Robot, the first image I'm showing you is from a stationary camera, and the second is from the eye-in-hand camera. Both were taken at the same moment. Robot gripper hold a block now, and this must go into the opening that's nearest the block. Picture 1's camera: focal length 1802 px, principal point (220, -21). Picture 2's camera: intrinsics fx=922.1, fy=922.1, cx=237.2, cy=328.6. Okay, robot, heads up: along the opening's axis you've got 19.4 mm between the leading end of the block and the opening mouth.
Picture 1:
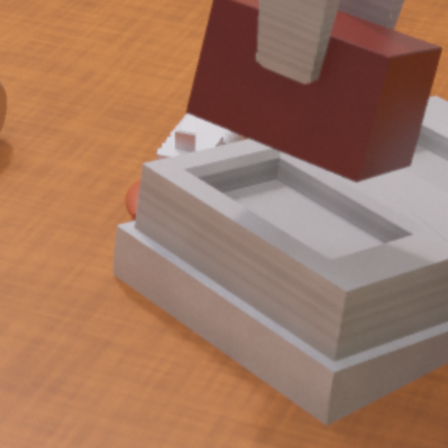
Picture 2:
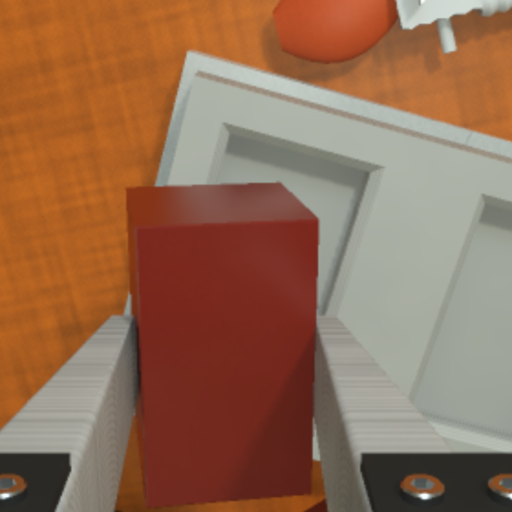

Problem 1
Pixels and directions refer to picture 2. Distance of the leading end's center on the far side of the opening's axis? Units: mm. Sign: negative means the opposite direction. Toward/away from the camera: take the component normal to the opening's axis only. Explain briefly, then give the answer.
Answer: Picture 2: leading end at (205, 309), opening at (267, 269)
Picture 1: leading end at (298, 140), opening at (304, 199)
Let g be the gap along the axis, d the offset away from picture 2's camera, and s the offset to the right in picture 2
s ≈ -11.7 mm
In picture 2 it looks 5.8 mm out along the axis: 0.26 g + 0.96 d + 0.12 s = 5.8
In picture 1 it looks 12.9 mm out along the axis: 0.91 g - 0.19 d + 0.37 s = 12.9
Solving: g = 19.4 mm, d = 2.2 mm
Final answer: 2.2

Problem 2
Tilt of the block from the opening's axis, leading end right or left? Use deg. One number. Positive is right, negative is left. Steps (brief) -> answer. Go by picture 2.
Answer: Leading end at (205, 309)
20 mm back along its center line: (221, 349)
If it were straight, that would be at (201, 347)
The difference has a component of 19.8 px right
At about 6.28 px/mm, that's 19.8 / 6.28 = 3.2 mm
Its tail end leans asin(3.2 / 20) = 9° that way, so its leading end points left
Final answer: -9

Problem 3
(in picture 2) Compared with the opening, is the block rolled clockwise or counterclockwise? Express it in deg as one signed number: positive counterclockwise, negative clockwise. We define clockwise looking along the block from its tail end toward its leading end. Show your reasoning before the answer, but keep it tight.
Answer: Across its leading end, its midline runs from (131, 313) to (278, 305)
Matched to the opening, that would run from (132, 294) to (275, 324)
So it's rolled about 15° counterclockwise
Final answer: 15

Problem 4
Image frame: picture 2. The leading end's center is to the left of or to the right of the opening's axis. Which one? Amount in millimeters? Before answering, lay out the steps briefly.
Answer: Leading end at (205, 309), opening at (267, 269)
Gap along the axis ≈ 19.4 mm
Pushed straight in, it lands at (208, 280)
Its miss has a component of 58.9 px left
Scale that way ≈ 5.02 px/mm
Offset = 58.9 / 5.02 = 11.7 mm
Final answer: left, 11.7 mm

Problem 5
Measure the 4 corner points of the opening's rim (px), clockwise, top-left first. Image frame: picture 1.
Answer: (195, 171), (280, 150), (417, 228), (330, 254)

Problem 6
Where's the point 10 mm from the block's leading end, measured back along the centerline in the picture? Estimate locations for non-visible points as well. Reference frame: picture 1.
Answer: (308, 98)

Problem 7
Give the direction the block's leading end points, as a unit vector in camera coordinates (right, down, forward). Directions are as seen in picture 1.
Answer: [-0.23, 0.95, 0.19]

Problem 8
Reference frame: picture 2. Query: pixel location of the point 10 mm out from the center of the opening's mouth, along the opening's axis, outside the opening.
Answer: (269, 283)

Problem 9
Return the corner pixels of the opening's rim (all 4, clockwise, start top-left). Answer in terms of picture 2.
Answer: (229, 135), (372, 174), (302, 392), (170, 359)

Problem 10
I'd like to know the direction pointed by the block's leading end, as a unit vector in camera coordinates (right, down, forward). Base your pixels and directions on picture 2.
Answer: [-0.16, -0.34, 0.93]

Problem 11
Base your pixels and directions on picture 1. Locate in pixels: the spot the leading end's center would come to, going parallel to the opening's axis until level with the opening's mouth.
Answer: (285, 217)

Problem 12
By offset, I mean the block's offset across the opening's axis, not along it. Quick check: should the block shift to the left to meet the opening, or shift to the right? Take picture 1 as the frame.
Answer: It should shift to the right.

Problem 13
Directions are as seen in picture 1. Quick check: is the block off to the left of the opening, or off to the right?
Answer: It's off to the left.
